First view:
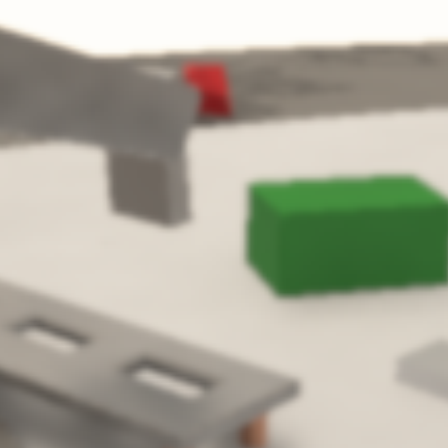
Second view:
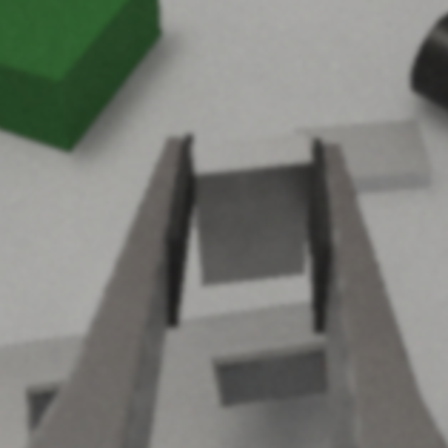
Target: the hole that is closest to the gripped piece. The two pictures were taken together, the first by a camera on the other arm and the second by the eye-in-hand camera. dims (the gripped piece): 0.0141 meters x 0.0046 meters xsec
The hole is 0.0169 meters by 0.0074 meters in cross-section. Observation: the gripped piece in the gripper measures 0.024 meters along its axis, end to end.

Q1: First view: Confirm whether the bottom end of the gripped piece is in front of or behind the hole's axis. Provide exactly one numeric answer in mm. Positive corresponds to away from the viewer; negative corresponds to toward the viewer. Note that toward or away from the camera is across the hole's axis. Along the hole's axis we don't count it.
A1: 3

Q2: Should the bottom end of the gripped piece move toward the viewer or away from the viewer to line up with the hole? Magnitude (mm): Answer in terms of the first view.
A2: 3 mm toward

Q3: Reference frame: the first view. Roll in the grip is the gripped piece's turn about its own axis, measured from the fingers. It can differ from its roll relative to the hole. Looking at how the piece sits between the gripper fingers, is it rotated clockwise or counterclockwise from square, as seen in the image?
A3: Counterclockwise

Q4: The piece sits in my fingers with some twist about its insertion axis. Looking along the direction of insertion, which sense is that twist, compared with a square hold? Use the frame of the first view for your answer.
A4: Counterclockwise

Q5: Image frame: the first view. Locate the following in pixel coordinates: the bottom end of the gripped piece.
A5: [150, 217]

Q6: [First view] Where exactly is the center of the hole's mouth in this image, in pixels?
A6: [167, 373]

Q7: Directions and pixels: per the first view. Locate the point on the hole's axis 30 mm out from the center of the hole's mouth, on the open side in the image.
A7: [166, 196]

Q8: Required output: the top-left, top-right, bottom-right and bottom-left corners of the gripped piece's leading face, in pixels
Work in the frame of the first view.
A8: [110, 213], [131, 205], [192, 221], [171, 229]

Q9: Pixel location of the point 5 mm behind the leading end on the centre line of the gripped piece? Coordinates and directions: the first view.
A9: [148, 187]

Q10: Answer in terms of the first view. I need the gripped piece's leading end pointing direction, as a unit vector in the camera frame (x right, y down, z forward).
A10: [0.05, 0.89, 0.46]

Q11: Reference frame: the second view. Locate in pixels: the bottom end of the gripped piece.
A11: [251, 267]

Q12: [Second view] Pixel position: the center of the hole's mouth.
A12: [275, 373]

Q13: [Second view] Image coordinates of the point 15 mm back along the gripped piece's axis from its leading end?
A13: [251, 199]

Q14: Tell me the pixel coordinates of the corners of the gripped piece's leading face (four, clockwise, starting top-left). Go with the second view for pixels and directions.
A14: [197, 259], [299, 247], [305, 275], [201, 287]

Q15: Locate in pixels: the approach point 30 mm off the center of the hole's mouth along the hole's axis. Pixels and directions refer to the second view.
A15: [281, 245]

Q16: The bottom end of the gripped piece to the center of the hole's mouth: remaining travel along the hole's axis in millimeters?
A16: 26 mm

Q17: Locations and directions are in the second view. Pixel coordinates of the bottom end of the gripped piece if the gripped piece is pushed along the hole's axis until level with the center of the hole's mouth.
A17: [249, 374]

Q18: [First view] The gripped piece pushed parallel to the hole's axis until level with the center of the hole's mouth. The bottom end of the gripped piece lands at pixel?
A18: [152, 365]

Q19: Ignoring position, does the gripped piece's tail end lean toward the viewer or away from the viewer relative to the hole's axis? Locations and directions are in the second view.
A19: Toward

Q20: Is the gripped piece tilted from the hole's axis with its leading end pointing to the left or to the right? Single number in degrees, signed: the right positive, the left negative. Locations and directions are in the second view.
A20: 0
